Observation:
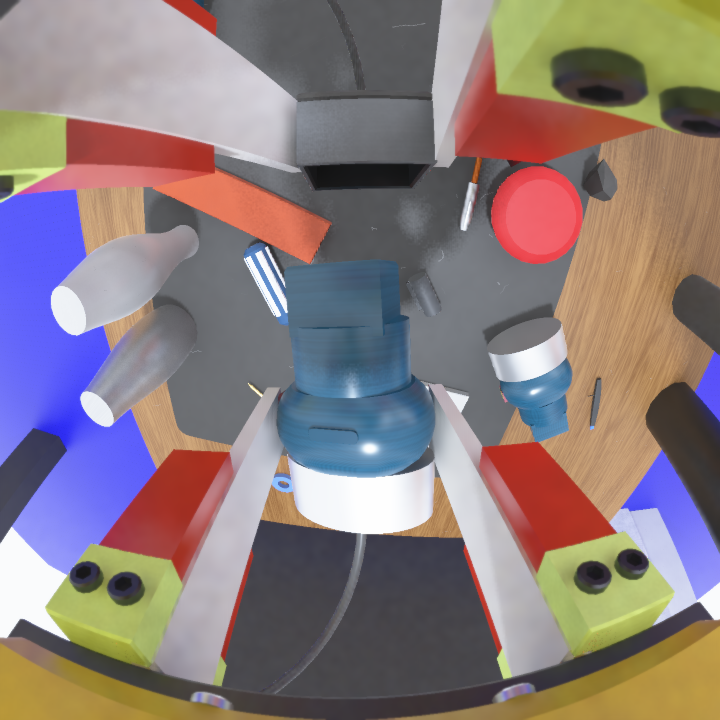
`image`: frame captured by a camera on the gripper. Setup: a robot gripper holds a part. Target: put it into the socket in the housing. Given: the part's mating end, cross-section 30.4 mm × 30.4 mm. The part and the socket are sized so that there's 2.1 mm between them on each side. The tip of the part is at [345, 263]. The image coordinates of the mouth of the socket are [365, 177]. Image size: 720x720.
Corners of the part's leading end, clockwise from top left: [287, 266], [377, 259], [395, 261], [321, 266]
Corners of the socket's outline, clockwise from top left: [306, 166], [427, 164], [409, 188], [317, 190]
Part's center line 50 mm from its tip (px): [354, 404]
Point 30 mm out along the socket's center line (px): [367, 266]
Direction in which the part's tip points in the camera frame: [-0.06, -0.97, -0.23]
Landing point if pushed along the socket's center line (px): [342, 180]
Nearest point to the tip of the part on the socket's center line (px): [367, 262]
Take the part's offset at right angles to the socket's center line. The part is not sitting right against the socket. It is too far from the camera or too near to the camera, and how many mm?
Too far from the camera, by 2.2 mm.
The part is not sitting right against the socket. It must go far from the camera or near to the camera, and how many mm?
Near to the camera, by 2.2 mm.
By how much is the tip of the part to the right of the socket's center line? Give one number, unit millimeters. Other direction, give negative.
-7.5
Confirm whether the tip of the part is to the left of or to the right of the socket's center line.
Left
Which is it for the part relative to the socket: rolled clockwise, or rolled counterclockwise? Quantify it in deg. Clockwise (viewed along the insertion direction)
Counterclockwise, 17 deg
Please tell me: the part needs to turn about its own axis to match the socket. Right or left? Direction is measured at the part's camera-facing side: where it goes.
Right
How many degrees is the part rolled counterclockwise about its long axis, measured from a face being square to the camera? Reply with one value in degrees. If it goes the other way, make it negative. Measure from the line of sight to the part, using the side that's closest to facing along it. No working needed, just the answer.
+18
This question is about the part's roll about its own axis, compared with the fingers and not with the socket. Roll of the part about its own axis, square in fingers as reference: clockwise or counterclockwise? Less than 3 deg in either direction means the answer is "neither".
Counterclockwise
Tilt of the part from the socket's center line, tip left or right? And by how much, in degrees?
Left, 2 deg
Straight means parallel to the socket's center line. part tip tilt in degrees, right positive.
-2
